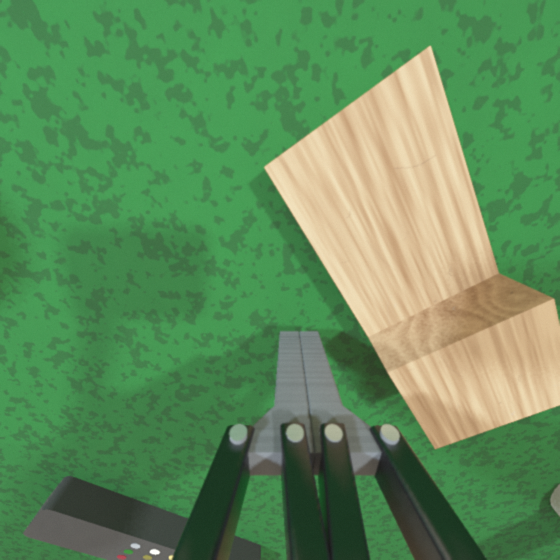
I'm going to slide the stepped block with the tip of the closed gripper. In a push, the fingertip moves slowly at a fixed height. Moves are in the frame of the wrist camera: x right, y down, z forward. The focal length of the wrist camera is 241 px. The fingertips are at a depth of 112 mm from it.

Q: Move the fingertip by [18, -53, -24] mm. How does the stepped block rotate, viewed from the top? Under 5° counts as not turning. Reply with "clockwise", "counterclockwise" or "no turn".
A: clockwise
